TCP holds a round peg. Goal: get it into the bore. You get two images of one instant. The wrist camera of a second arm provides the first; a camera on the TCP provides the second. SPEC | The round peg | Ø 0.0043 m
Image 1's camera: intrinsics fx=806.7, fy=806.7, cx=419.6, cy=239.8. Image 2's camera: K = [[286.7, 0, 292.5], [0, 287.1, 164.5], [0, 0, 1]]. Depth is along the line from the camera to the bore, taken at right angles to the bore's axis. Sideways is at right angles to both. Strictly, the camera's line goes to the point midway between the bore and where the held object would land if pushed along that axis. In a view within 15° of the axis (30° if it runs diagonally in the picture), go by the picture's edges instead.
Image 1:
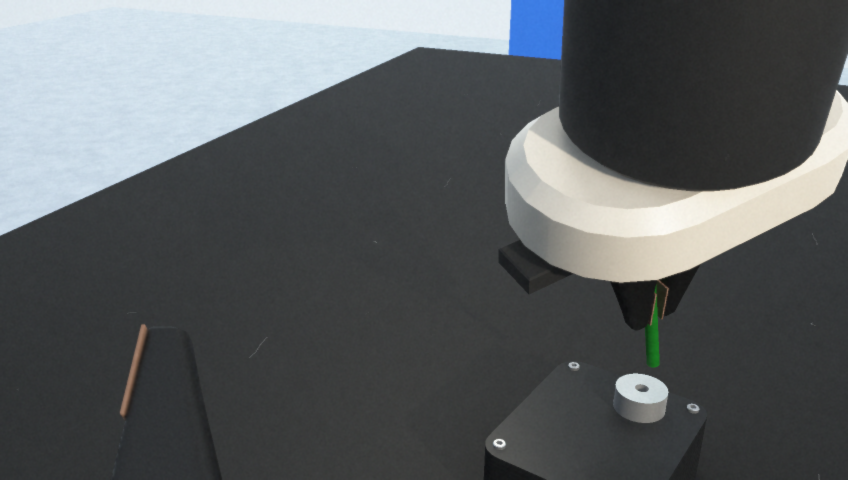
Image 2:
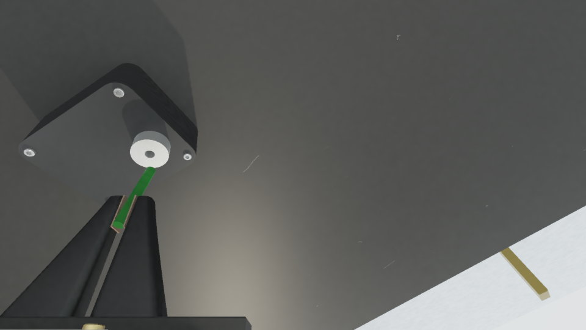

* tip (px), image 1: (653, 363)
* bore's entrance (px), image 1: (641, 388)
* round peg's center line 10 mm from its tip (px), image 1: (652, 340)
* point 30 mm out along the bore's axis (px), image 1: (652, 312)
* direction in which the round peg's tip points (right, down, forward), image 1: [0.18, 0.85, 0.49]
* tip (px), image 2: (151, 169)
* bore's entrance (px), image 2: (149, 154)
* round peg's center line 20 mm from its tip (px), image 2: (133, 199)
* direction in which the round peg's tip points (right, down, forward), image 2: [0.00, -0.63, 0.77]
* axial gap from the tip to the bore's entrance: 11 mm
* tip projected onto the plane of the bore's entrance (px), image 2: (154, 156)
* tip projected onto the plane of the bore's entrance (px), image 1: (649, 389)
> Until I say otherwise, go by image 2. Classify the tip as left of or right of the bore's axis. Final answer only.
right
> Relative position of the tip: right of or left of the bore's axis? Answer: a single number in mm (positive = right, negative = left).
2
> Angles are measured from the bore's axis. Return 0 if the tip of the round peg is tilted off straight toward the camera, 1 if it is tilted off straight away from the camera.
0
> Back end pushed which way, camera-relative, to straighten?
Toward the camera.
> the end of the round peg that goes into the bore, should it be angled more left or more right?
left
